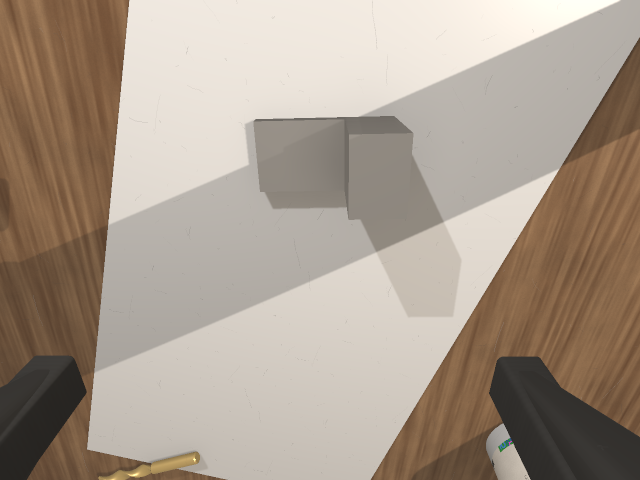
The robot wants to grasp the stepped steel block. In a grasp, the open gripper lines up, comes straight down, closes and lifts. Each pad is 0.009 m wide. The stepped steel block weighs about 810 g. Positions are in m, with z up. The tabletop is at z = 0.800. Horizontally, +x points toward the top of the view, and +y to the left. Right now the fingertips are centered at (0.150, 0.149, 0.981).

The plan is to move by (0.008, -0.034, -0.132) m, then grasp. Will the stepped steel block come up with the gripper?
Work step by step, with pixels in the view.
Open fingertips: (282, 179) and (462, 178)
Their height above the table: 0.049 m
Way in: clear.
The fingers overlap it by 0.010 m from their tips.
Width at the pads: 0.030 m
Once gripped, the pads press on it head-on.
Weight: about 810 g
Center of mass: (355, 161), 0.010 m horizontally from the middle of where it's gripped
The pads can hold that.
Answer: Yes

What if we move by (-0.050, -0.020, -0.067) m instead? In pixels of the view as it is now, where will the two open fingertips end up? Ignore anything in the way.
(241, 347) and (458, 347)

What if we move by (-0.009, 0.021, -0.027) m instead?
(73, 330) and (382, 330)

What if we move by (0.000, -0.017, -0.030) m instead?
(193, 302) and (510, 302)
